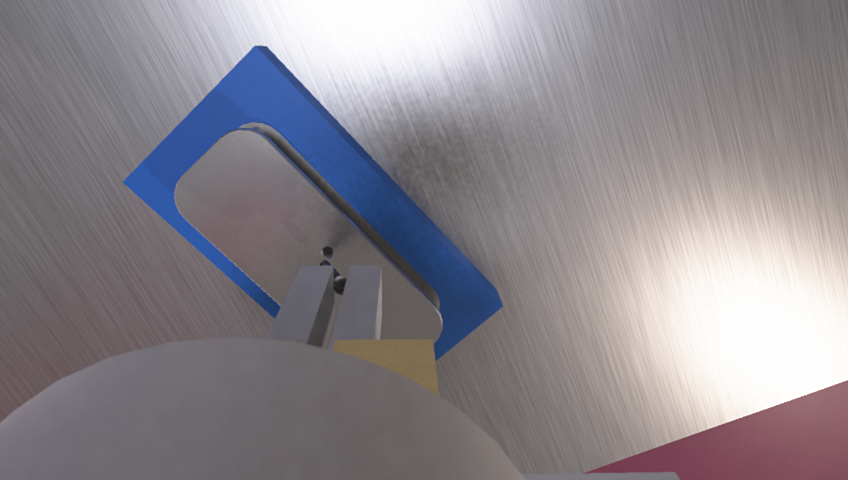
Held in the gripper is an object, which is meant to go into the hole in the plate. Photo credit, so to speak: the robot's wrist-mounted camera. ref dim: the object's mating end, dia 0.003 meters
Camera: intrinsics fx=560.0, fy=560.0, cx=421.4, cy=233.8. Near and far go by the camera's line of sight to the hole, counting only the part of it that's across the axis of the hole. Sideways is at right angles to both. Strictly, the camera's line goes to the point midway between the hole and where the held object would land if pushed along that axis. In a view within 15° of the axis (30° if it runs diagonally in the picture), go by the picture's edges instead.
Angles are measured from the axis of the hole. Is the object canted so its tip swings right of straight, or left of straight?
Left
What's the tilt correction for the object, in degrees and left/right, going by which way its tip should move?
16° right
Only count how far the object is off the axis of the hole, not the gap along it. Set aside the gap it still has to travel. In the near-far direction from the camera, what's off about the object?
It's too far from the camera.
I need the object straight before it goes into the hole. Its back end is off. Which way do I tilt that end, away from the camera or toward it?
Away from the camera.
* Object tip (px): (324, 264)
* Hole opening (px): (327, 252)
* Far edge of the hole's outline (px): (325, 256)
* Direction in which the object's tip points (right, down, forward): [-0.36, -0.19, 0.91]
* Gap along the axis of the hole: 8.0 mm
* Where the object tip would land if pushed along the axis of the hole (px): (328, 255)
